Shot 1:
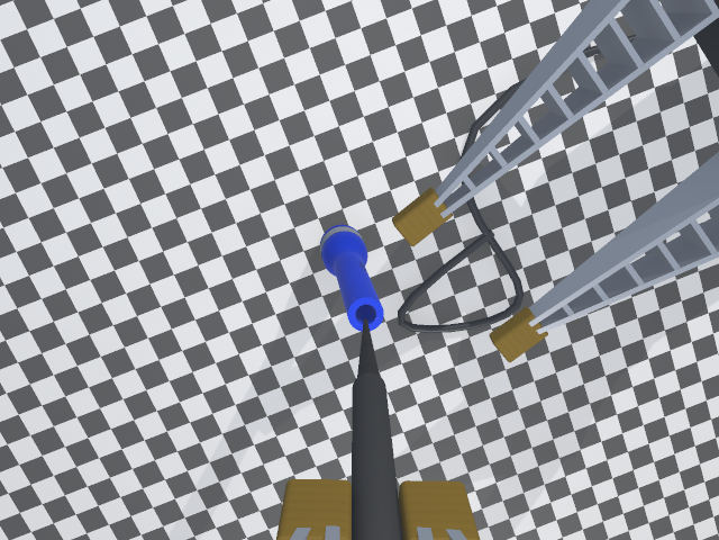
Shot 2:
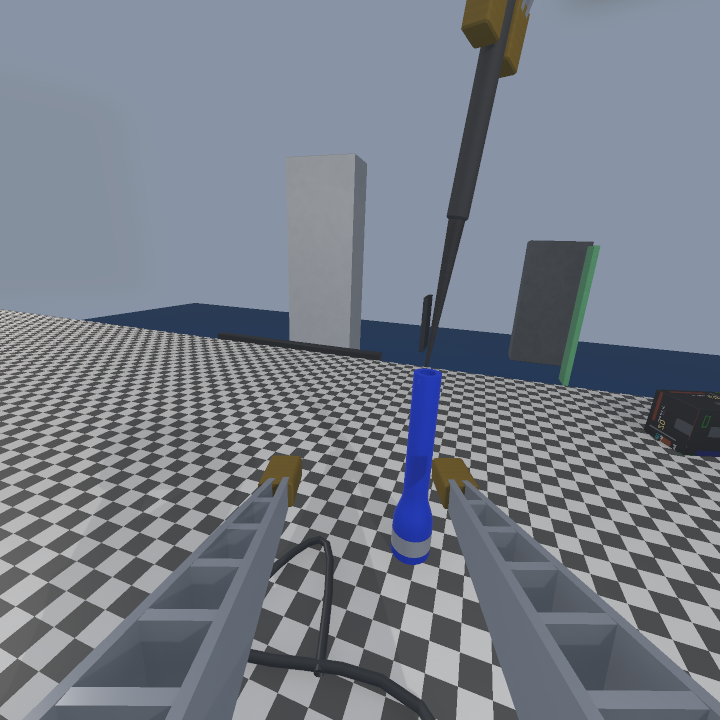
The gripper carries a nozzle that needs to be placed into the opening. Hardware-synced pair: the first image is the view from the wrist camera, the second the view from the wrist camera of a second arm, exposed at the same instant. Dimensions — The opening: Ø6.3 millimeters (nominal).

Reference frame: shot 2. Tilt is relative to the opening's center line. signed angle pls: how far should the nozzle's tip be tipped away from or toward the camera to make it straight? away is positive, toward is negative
+3.6°
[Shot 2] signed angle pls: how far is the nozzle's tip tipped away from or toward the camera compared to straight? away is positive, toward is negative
-3.6°
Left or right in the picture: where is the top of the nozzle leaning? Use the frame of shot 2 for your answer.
Right
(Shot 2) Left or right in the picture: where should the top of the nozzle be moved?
Left
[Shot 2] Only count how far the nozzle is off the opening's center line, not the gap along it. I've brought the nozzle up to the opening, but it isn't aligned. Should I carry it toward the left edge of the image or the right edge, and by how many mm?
The right edge, 0.9 mm
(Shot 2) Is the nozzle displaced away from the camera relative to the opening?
Yes
